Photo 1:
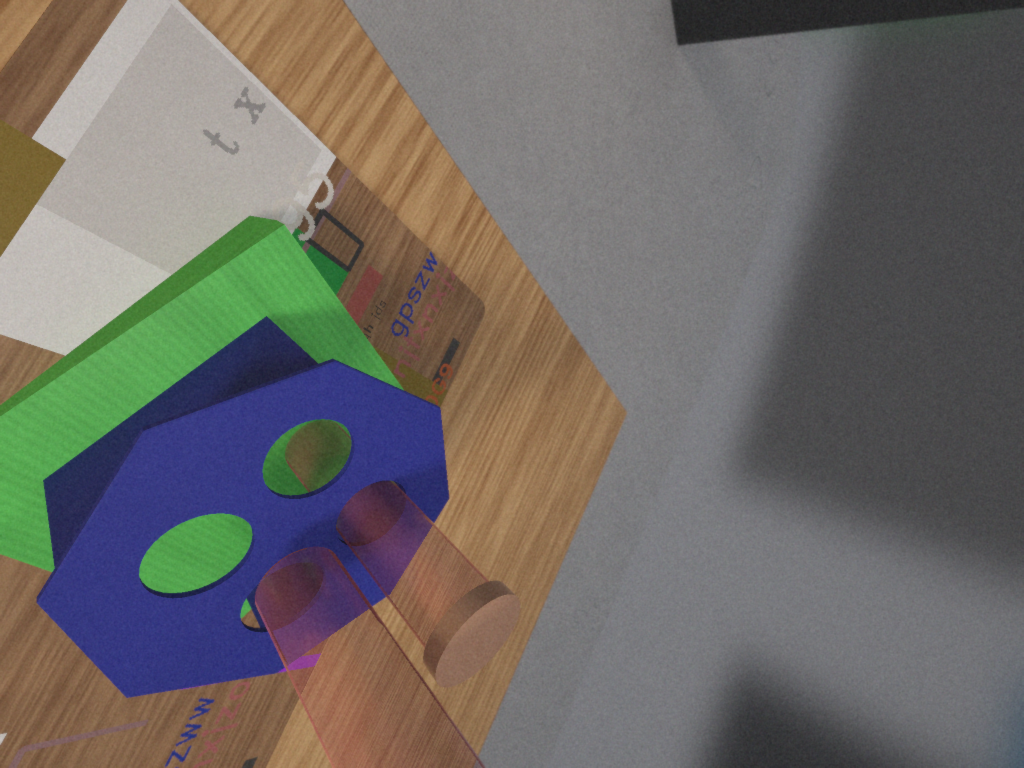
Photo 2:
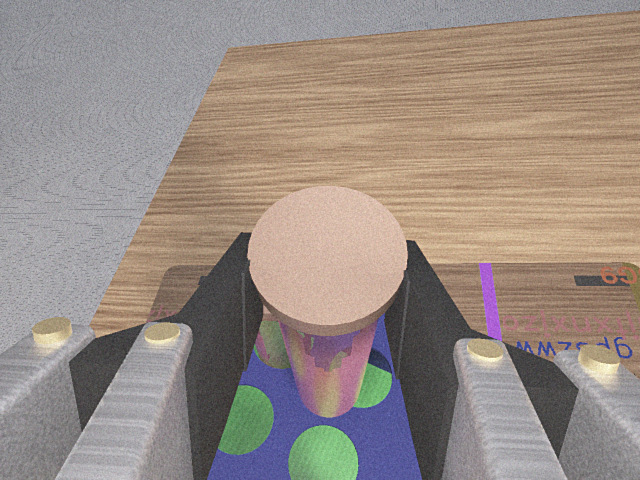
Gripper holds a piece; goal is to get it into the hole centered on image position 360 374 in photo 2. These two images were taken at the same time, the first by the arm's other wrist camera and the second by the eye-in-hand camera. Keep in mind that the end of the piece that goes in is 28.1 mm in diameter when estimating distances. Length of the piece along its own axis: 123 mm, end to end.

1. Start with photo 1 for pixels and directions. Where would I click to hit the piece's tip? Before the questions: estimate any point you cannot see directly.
(298, 580)
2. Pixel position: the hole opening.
(285, 597)
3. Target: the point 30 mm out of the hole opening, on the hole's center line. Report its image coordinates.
(320, 659)
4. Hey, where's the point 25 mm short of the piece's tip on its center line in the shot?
(328, 631)
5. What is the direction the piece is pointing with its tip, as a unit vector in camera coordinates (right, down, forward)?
[-0.66, -0.37, 0.65]
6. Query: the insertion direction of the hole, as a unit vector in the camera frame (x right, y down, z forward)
[-0.67, -0.41, 0.62]
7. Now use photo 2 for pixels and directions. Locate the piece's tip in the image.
(329, 384)
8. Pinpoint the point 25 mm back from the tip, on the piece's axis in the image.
(328, 370)
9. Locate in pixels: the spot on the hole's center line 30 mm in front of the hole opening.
(366, 353)
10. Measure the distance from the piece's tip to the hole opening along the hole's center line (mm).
9.9
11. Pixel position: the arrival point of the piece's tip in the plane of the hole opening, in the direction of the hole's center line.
(328, 390)
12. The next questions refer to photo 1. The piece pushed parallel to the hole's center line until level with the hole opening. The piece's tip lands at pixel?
(287, 561)
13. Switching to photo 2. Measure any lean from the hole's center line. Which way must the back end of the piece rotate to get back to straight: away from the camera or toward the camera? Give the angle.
Away from the camera, 3°
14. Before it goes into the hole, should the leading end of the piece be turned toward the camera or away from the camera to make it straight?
toward
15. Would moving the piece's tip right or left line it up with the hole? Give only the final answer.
right
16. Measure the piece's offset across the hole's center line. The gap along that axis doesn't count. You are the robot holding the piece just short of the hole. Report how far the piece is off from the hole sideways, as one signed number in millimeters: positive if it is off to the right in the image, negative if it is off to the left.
-13.2 mm
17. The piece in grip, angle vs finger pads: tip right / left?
right
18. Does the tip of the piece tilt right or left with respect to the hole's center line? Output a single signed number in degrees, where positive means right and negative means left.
1
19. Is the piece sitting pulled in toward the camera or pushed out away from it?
Pulled in toward the camera, 11.0 mm.
